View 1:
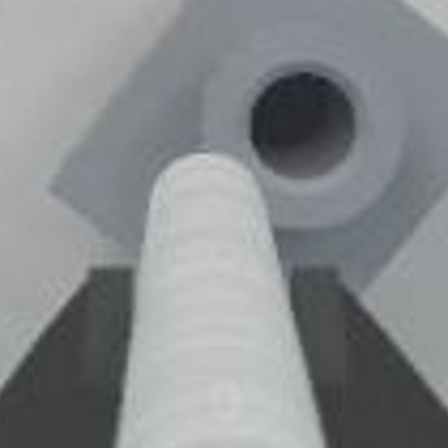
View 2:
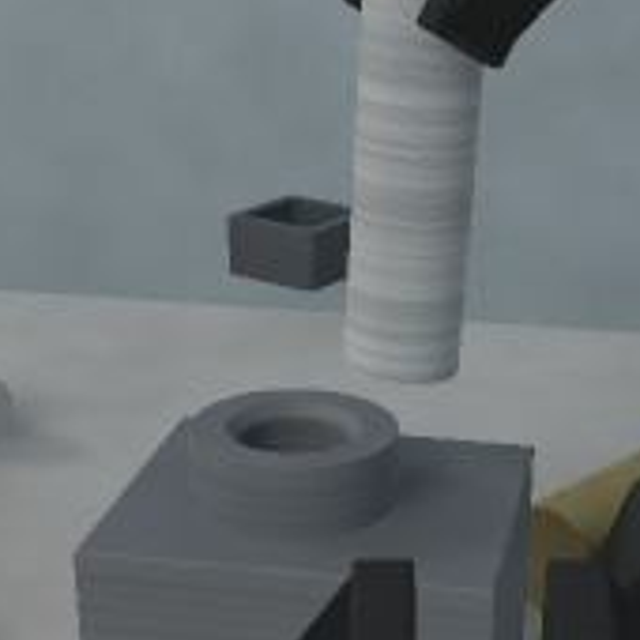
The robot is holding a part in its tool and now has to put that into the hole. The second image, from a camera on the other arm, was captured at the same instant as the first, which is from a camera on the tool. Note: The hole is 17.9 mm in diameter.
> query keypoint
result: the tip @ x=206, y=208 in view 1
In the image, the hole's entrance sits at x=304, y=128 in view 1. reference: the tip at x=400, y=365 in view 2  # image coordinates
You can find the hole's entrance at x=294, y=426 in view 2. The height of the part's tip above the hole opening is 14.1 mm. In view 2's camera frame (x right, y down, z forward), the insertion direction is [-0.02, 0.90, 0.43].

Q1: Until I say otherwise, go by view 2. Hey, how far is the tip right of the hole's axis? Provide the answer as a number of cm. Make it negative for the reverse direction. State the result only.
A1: 1.7

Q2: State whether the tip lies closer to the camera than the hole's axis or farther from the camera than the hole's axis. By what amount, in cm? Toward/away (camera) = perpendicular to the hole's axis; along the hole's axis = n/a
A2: closer, 1.0 cm

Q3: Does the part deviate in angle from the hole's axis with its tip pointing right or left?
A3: left

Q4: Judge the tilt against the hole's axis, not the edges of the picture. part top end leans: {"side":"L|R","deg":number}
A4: {"side":"R","deg":3}

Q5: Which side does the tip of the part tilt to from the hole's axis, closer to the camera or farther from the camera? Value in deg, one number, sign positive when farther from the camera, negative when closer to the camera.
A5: -1
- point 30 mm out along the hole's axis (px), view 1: x=327, y=156
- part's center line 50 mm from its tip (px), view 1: x=212, y=315
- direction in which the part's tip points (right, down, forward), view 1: [0.01, -0.27, 0.96]
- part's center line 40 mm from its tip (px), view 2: x=419, y=97
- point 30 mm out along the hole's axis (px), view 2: x=291, y=243
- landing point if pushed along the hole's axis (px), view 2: x=399, y=451
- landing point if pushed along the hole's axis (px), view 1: x=204, y=192
